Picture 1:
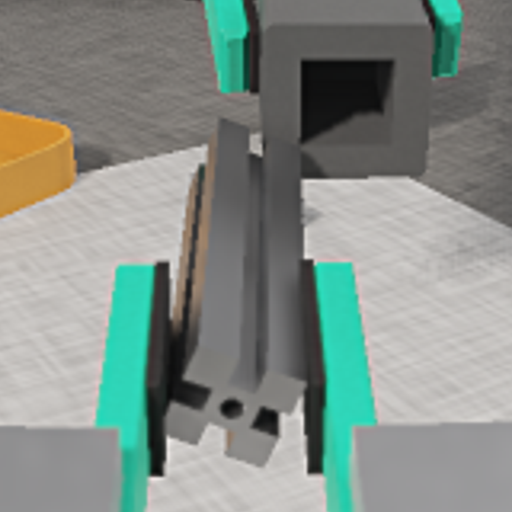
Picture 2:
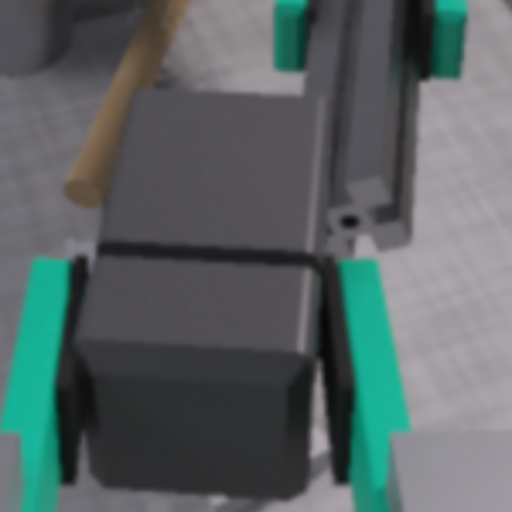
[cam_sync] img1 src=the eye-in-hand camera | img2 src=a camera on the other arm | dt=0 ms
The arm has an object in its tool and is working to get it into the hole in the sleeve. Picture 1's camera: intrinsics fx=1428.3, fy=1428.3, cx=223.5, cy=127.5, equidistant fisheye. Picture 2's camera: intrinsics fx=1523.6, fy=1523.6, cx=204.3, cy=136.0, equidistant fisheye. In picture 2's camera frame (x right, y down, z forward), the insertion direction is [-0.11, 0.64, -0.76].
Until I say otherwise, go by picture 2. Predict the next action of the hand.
Turn the object 22° anticlockwise, as seen from its tail end. Shift the object 12.3 mm to the left and 6.8 mm toward the viewer. Then guide it straight in.
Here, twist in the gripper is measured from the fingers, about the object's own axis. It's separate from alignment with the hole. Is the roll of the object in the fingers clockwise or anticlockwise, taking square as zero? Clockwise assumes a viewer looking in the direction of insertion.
clockwise
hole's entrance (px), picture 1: (347,102)
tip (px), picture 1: (244,168)
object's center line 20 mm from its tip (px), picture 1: (239,251)
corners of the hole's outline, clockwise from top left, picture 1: (300,59), (395,59), (391,144), (299,145)
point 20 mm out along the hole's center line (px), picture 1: (361,179)
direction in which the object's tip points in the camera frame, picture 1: [0.03, -0.40, 0.91]
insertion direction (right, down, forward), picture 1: [0.00, -0.41, 0.91]
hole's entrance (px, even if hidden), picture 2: (231,168)
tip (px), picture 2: (349,221)
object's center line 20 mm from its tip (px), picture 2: (362,99)
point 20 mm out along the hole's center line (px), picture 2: (249,47)
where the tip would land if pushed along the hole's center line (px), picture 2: (349,230)
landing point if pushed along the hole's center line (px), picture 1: (244,163)
